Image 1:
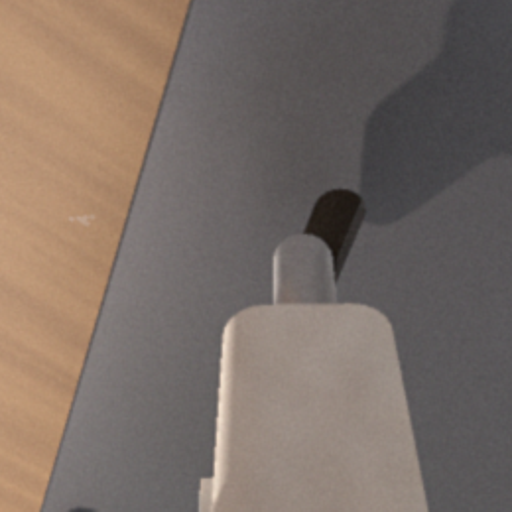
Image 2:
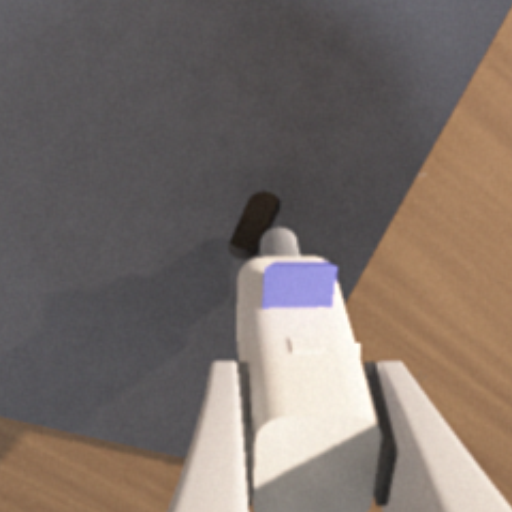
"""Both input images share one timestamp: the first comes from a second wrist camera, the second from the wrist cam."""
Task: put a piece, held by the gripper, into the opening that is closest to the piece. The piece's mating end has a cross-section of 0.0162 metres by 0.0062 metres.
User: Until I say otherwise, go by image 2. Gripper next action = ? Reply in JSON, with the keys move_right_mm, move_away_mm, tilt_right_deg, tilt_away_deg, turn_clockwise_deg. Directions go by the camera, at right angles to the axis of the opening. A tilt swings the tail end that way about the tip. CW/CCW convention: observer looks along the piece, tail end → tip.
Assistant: {"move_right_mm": -3.3, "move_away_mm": -1.8, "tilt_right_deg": -1, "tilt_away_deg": 3, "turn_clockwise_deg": 19}
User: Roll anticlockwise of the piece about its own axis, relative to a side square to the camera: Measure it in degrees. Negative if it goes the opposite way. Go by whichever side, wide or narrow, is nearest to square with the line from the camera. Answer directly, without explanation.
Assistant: -11
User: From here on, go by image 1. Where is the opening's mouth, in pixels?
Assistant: (325, 243)
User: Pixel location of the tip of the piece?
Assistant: (302, 289)
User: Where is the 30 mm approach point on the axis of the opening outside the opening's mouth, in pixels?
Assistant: (356, 463)
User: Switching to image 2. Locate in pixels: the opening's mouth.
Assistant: (254, 226)
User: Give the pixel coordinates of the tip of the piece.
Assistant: (276, 263)
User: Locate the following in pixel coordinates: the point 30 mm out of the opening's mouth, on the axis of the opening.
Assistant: (266, 339)
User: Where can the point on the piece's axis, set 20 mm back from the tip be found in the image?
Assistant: (290, 337)
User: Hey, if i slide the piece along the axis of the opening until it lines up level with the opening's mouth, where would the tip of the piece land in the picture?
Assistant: (272, 231)
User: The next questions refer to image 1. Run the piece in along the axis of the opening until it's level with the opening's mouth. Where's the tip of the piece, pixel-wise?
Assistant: (297, 235)
